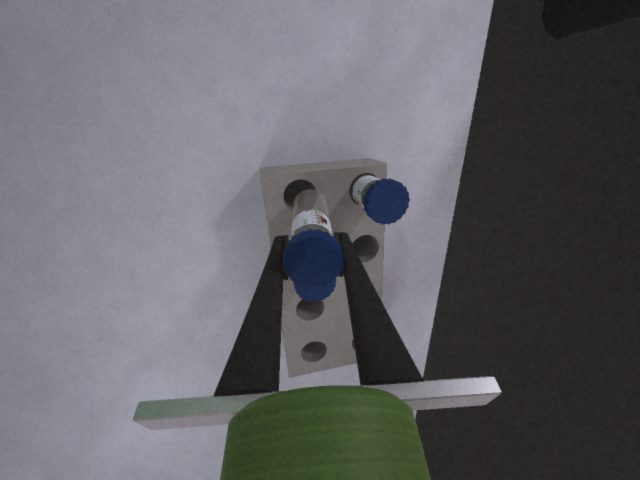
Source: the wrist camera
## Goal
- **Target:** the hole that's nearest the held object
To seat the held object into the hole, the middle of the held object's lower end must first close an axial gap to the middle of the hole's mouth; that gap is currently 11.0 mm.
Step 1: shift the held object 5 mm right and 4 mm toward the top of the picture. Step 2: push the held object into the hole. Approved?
No. That move goes the wrong way. Tilt the held object's tail end 9° right and 7° toward the top of the picture, pivoting on its tip. Shift the held object 5 mm left and 4 mm toward the top of the picture. Then slide it straight in.
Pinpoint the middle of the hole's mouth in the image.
(300, 196)
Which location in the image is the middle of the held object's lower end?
(309, 204)
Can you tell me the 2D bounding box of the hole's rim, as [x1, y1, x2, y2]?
[283, 179, 317, 213]
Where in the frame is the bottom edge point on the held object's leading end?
(310, 217)
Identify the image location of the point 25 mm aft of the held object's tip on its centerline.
(310, 218)
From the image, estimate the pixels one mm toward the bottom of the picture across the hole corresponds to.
1.3
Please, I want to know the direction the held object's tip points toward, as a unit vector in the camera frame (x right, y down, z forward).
[-0.05, -0.49, 0.87]
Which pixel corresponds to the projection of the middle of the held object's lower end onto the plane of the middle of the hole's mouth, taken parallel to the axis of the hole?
(307, 200)
